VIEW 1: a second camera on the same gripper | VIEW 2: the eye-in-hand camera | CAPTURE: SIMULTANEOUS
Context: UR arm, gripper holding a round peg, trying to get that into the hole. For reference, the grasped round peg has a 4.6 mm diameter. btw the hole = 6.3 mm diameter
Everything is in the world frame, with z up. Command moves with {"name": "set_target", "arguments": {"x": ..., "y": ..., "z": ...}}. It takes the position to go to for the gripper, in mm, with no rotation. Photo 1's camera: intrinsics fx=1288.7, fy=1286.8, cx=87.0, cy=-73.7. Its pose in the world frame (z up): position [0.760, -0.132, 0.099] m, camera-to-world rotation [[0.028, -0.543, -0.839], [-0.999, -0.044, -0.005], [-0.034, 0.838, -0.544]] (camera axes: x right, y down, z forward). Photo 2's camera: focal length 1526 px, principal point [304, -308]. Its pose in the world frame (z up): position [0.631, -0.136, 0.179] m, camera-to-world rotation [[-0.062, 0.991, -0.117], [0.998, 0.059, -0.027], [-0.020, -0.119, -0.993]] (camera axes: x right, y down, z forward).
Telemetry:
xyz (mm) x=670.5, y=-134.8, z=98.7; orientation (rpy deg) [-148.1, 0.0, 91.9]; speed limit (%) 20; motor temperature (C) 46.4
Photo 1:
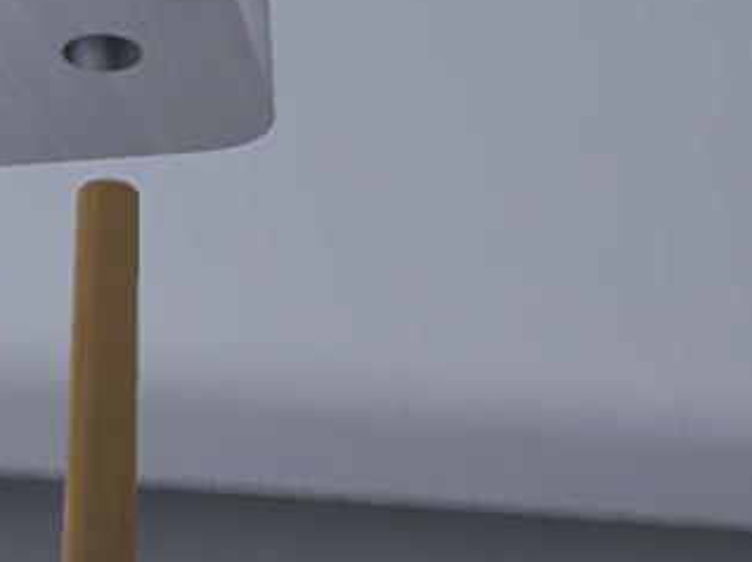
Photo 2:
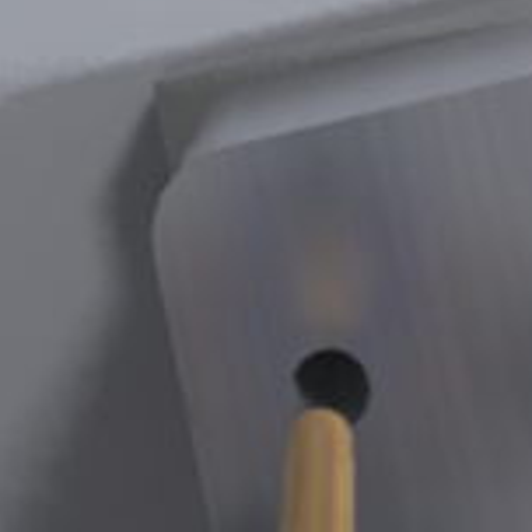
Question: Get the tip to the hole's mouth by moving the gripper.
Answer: {"name": "set_target", "arguments": {"x": 670.5, "y": -134.1, "z": 87.8}}

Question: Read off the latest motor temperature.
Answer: 46.4 C

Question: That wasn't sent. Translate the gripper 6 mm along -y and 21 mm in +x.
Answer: {"name": "set_target", "arguments": {"x": 691.5, "y": -140.8, "z": 98.7}}
